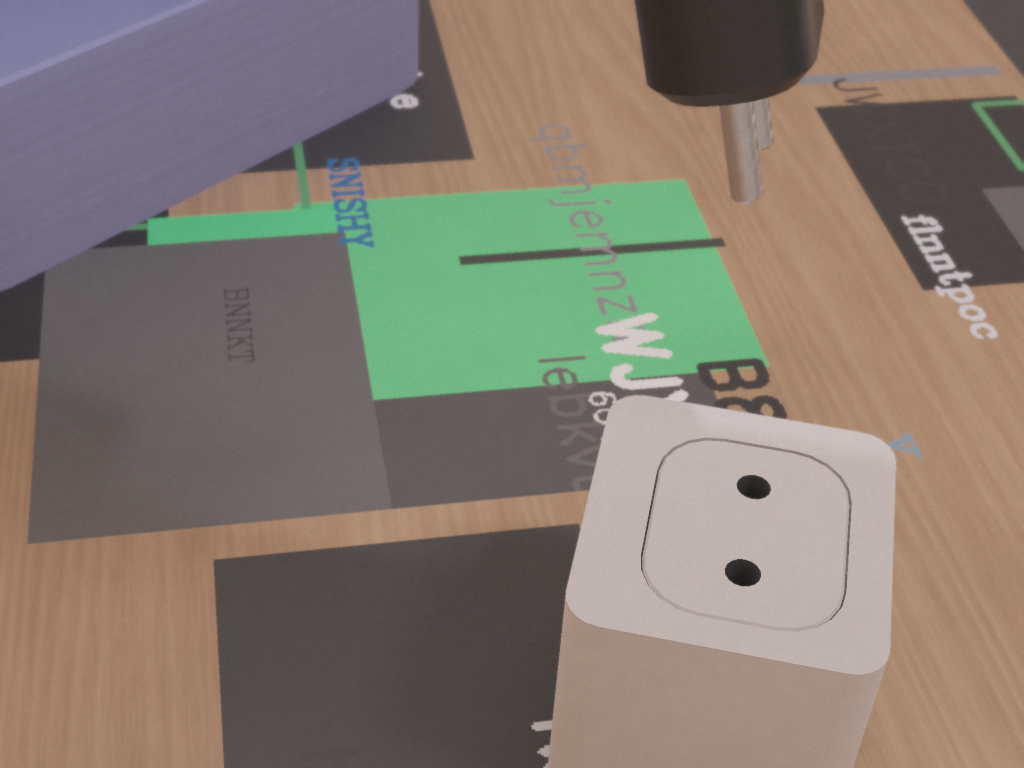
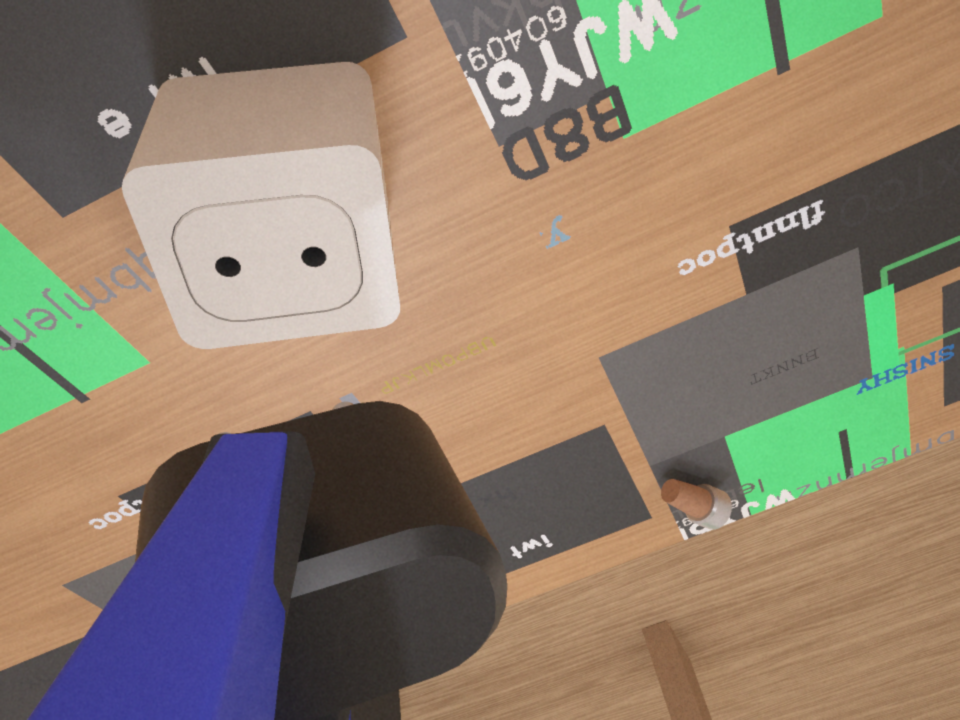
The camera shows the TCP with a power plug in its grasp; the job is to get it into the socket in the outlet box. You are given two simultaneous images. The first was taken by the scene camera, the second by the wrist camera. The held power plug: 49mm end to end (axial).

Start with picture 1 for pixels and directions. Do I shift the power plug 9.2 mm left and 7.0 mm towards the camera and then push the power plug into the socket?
Not yet. That move goes the wrong way. Swing the power plug's tail end 16° right and 11° towards the camera, pivoting on its tip. Shift the power plug 9.2 mm right and 7.0 mm towards the camera. Then guide it straight in.
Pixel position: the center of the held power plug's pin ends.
x=753, y=171
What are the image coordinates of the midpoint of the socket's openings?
x=748, y=528
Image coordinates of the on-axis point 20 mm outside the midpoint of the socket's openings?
x=768, y=436
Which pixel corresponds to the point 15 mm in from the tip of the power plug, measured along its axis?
x=740, y=65
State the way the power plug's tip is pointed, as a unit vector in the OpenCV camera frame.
[0.18, 0.87, 0.45]
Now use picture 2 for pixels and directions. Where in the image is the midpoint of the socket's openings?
x=271, y=261
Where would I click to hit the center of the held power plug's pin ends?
x=285, y=427
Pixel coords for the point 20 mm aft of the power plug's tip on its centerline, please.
x=300, y=496
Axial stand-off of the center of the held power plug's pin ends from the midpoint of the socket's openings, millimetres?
61.0 mm
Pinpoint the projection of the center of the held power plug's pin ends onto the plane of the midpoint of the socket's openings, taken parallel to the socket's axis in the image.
x=296, y=223
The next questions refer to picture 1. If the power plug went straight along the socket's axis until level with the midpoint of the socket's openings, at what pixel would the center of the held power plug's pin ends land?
x=697, y=486
